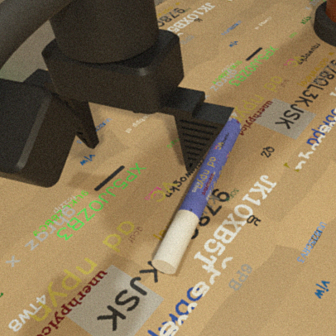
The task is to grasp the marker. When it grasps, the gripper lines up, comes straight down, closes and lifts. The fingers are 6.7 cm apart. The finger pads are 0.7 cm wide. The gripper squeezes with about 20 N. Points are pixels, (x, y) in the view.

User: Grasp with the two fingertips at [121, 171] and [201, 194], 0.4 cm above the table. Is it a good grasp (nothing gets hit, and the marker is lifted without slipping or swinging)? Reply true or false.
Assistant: false
